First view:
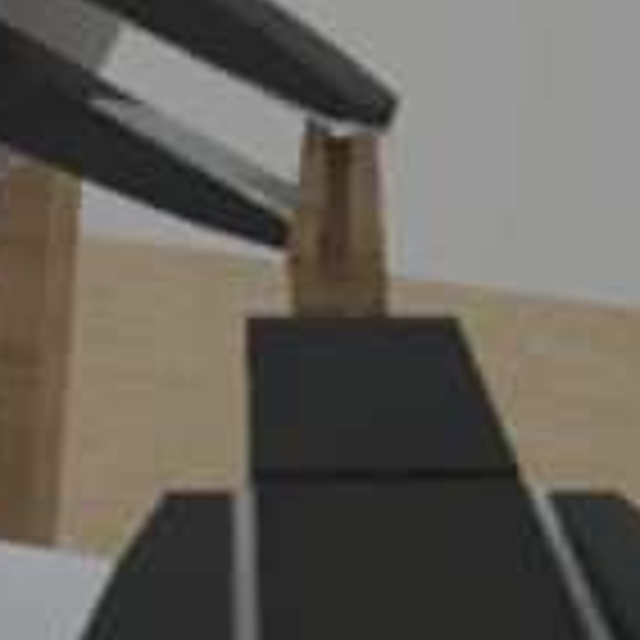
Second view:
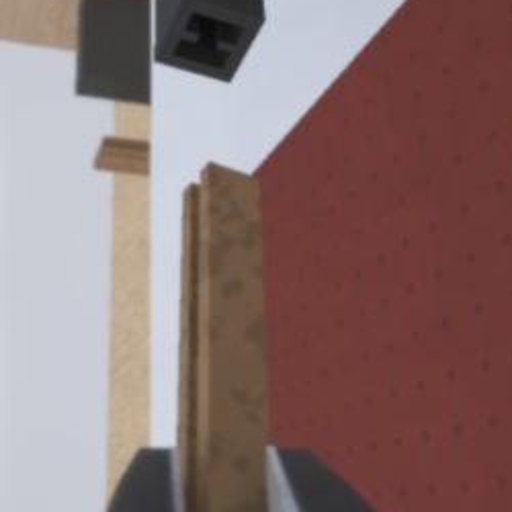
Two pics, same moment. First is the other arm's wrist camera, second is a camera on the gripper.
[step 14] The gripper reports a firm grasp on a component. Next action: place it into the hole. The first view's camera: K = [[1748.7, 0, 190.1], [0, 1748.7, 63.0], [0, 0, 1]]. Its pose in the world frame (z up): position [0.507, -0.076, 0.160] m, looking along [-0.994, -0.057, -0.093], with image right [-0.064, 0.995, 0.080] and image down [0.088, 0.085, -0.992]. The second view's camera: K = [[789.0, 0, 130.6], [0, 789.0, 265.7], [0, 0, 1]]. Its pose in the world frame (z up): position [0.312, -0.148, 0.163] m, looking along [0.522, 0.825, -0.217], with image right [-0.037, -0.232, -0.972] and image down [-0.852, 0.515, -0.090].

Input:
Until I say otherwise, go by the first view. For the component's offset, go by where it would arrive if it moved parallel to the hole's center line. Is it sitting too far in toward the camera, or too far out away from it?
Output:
Too far out away from it

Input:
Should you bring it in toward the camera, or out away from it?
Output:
In toward the camera

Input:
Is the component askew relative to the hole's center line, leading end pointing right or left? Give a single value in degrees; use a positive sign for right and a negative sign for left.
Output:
-4

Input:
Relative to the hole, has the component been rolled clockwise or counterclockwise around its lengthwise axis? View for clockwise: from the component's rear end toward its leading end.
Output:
Clockwise

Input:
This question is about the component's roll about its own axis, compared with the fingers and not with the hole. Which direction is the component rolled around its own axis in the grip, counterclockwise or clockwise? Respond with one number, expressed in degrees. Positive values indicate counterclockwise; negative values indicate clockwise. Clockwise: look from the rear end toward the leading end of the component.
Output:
-26

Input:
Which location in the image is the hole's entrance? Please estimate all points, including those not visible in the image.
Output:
(350, 415)

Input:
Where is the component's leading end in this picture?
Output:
(338, 299)

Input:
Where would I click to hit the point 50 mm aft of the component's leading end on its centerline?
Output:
(343, 154)

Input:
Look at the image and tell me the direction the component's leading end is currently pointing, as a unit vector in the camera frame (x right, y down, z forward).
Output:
[-0.09, 0.17, -0.98]

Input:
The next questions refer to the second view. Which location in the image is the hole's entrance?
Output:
(208, 41)

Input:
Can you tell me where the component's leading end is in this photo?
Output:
(220, 184)

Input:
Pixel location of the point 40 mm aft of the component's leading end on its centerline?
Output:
(222, 490)

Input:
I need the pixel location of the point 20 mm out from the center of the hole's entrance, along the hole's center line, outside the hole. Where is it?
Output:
(212, 138)

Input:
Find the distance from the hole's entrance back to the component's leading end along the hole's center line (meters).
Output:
0.0271 m

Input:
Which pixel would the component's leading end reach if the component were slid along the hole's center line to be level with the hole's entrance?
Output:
(213, 49)

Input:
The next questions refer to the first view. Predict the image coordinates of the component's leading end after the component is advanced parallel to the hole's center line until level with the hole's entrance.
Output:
(366, 435)

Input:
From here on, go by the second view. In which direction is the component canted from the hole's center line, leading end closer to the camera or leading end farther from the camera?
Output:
Closer

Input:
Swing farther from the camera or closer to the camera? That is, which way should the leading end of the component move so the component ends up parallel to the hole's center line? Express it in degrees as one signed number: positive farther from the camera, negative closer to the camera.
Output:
4
